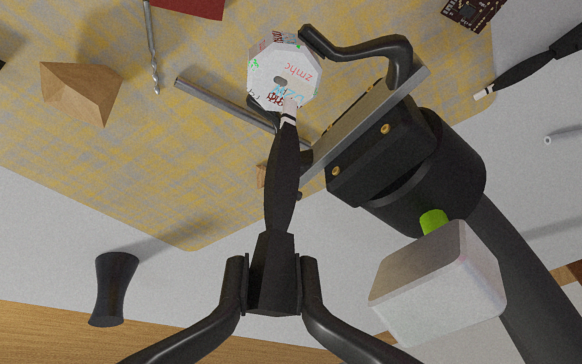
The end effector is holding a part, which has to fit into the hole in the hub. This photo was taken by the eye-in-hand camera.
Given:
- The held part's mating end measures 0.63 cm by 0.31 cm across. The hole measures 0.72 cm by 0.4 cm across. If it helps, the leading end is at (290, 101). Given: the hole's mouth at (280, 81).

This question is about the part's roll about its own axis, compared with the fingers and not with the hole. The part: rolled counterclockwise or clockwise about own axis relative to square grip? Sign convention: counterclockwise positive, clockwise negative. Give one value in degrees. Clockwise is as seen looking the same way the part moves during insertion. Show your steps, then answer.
Across its leading end, its midline runs from (284, 98) to (296, 104)
Square in the fingers, that would run from (282, 100) to (298, 102)
So it's rolled about 30° clockwise
Answer: -30
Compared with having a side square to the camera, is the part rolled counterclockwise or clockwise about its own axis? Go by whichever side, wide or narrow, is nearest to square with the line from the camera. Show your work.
Across its leading end, its midline runs from (284, 98) to (296, 104)
Square to the camera, that would run from (282, 100) to (297, 102)
So it's rolled about 28° clockwise
Answer: Clockwise
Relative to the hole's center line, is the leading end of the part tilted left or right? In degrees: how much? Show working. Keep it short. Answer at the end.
Leading end at (290, 101)
50 mm back along its center line: (278, 213)
If it were straight, that would be at (305, 188)
The difference has a component of 32.1 px left
At about 3.11 px/mm, that's 32.1 / 3.11 = 10.3 mm
Its rear end leans asin(10.3 / 50) = 12° that way, so its leading end points right
Answer: Right, 12°
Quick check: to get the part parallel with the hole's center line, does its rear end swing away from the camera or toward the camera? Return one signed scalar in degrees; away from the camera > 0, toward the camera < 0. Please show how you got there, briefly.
Leading end at (290, 101)
50 mm back along its center line: (278, 213)
If it were straight, that would be at (305, 188)
The difference has a component of 27.2 px away from the camera
At about 2.07 px/mm, that's 27.2 / 2.07 = 13.1 mm
Its rear end leans asin(13.1 / 50) = 15° that way, so its leading end points toward the camera
Answer: -15
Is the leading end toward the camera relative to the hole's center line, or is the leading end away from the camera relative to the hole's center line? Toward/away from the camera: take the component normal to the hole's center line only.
Toward
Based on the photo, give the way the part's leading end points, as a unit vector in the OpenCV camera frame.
[0.08, -0.87, 0.48]
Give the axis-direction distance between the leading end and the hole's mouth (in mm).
23.6 mm
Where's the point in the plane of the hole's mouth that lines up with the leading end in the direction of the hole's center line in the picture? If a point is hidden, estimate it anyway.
(285, 74)
